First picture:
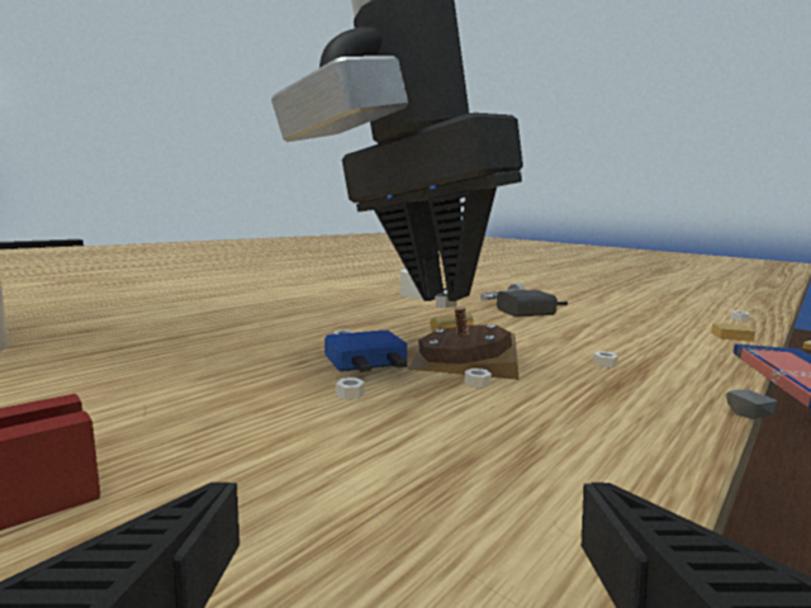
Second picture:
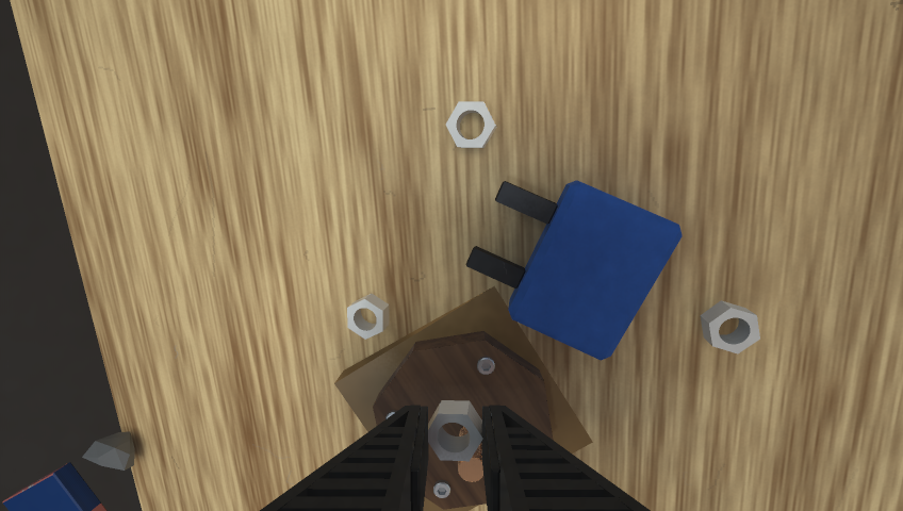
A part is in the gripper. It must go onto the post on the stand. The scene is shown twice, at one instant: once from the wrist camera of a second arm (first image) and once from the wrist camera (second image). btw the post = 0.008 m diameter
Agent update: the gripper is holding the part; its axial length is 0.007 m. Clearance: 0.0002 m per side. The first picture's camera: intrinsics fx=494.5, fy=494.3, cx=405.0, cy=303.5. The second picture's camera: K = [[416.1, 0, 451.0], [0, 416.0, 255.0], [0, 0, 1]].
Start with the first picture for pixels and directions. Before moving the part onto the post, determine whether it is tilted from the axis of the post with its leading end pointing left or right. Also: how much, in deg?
Left, 5.6°

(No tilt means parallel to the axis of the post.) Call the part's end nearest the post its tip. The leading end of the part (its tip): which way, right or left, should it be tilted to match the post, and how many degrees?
Right, 5.6°

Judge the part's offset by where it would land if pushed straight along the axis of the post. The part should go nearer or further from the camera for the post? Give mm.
Further, 16.3 mm.

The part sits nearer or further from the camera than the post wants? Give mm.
Nearer, 16.3 mm.

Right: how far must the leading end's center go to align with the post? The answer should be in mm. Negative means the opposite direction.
8.0

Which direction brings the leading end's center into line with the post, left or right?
Right

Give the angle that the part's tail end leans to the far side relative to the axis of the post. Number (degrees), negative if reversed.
-1.4
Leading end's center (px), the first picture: [446, 305]
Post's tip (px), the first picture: [459, 308]
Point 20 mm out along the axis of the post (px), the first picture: [456, 277]
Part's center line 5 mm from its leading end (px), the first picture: [446, 297]
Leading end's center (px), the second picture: [456, 422]
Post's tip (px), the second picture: [471, 470]
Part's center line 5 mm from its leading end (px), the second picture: [454, 433]
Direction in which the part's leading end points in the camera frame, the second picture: [0.12, -0.17, 0.98]
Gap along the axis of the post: 5.7 mm
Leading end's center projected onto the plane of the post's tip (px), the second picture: [456, 411]
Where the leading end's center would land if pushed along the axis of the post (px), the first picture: [447, 314]
